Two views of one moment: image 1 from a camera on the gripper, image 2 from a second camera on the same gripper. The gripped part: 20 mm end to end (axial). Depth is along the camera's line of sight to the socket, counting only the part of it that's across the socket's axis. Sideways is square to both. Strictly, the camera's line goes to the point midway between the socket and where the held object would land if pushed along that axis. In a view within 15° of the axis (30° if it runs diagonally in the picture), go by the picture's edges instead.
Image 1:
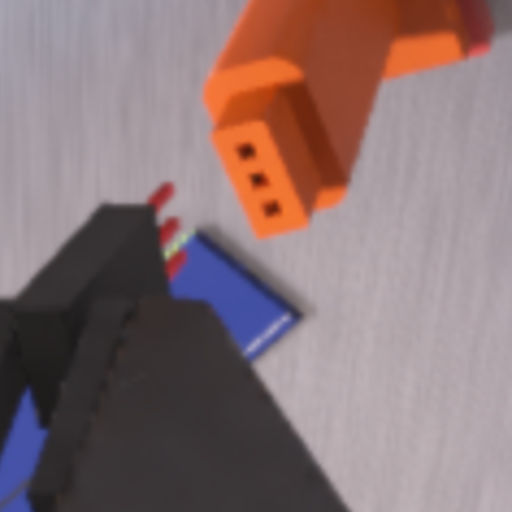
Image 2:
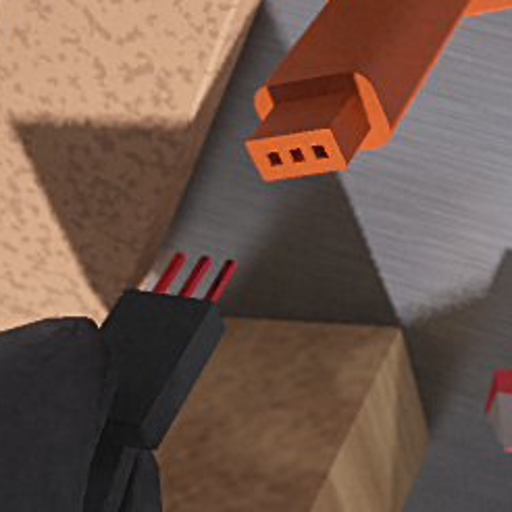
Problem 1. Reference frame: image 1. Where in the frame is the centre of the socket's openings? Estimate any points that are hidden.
(260, 181)
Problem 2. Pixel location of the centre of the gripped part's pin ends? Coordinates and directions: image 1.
(175, 221)
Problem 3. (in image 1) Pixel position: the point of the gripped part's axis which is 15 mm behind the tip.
(86, 328)
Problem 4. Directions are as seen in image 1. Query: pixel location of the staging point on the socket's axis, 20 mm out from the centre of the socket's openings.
(204, 316)
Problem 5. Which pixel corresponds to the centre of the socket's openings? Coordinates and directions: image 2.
(296, 155)
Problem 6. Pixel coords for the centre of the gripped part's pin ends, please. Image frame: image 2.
(206, 259)
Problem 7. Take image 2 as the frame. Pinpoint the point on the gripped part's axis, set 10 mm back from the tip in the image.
(157, 339)
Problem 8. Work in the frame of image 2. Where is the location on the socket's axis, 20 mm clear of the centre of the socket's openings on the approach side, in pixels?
(208, 282)
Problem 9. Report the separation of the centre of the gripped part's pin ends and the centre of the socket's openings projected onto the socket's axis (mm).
13.7
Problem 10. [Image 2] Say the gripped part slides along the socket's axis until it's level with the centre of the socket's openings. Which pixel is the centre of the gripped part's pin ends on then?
(265, 175)
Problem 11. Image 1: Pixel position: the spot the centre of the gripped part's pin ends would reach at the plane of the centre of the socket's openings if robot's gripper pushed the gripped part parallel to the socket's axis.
(216, 135)
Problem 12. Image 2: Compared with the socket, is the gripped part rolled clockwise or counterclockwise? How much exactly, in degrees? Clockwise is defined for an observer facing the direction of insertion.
14 degrees clockwise
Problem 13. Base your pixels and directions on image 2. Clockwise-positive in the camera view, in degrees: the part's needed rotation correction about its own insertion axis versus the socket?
-14°
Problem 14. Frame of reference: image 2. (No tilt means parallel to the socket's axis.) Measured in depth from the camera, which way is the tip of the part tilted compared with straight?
Toward the camera
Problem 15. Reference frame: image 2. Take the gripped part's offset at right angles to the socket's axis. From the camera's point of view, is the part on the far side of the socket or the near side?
The far side
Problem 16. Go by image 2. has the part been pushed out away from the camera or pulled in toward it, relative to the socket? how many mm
pushed out away from the camera, 4.5 mm
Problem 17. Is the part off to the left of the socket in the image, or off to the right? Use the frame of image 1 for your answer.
It's off to the left.
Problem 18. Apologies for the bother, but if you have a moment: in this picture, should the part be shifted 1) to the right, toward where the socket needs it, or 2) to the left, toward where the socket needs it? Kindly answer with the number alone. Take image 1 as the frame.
1
